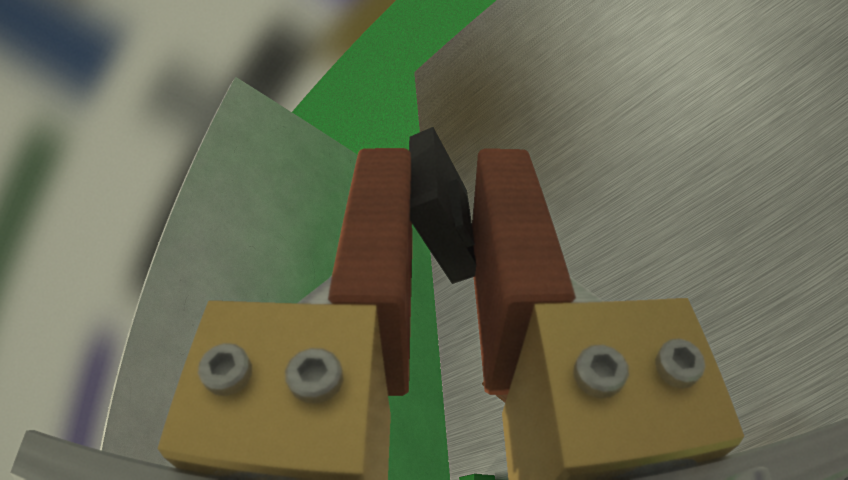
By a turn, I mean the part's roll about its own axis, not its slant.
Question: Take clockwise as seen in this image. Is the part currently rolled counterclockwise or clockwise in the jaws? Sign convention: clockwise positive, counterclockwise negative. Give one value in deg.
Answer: -26
